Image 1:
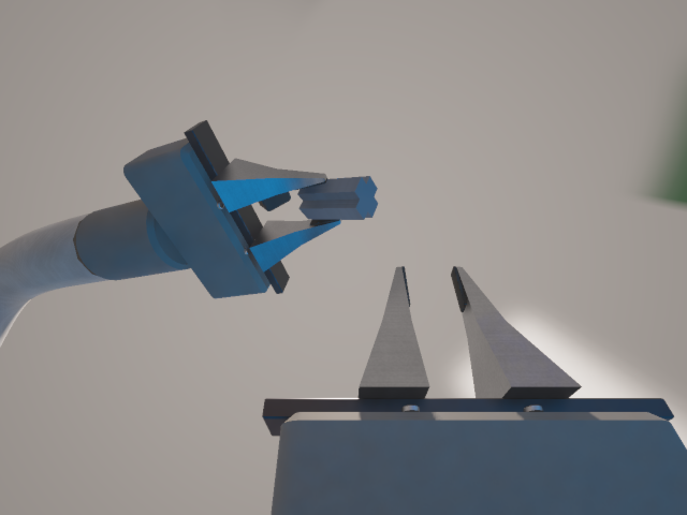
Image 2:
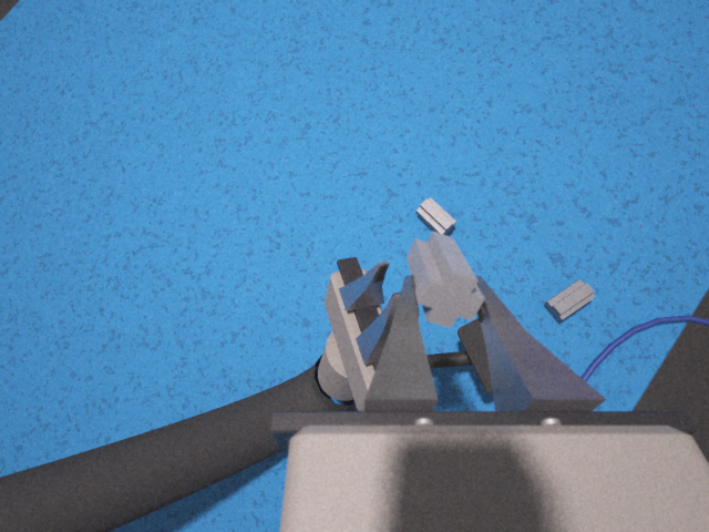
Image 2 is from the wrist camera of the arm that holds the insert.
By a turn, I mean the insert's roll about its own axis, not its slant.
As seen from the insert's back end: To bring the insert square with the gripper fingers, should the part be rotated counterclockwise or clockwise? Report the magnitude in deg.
19° counterclockwise
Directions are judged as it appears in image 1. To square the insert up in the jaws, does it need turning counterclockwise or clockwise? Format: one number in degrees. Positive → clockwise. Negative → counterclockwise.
19
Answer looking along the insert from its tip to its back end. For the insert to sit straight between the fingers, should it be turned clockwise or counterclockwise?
clockwise
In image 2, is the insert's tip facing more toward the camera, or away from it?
away
